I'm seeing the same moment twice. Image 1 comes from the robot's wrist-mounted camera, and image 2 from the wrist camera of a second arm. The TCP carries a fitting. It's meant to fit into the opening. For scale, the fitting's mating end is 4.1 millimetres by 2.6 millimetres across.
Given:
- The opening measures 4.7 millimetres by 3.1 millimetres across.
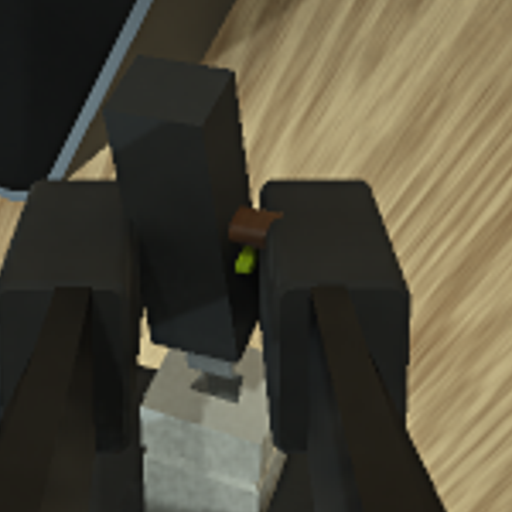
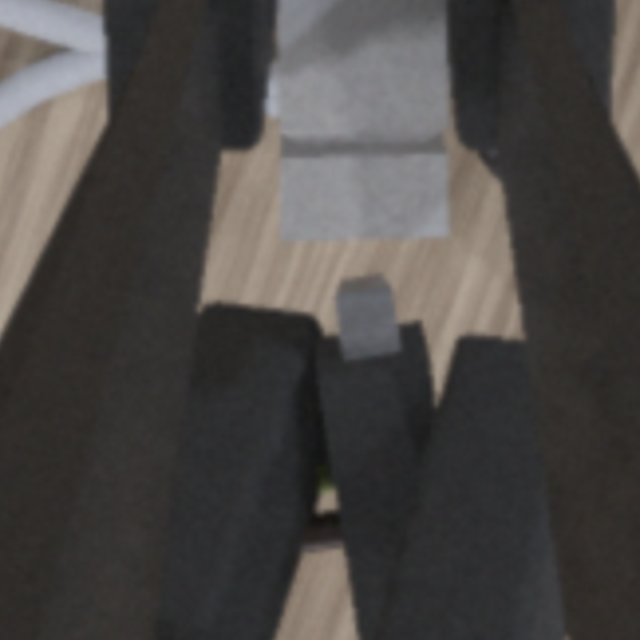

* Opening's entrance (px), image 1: (219, 383)
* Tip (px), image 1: (215, 362)
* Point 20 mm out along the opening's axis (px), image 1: (222, 231)
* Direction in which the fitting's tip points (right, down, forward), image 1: [0.12, 0.75, 0.65]
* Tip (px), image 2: (361, 283)
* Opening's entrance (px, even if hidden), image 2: (361, 213)
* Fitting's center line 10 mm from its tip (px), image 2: (381, 416)
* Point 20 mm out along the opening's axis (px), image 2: (363, 481)
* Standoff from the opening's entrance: 5 mm
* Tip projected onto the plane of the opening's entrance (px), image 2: (361, 220)
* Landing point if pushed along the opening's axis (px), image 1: (215, 394)
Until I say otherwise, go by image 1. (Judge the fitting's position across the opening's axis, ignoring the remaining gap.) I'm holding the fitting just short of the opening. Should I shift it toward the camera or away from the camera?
I should shift it away from the camera.
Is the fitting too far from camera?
No
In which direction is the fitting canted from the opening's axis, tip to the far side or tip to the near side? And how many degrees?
3° to the near side
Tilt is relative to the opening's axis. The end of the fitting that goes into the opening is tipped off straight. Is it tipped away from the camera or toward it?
toward
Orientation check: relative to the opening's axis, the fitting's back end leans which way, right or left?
Left
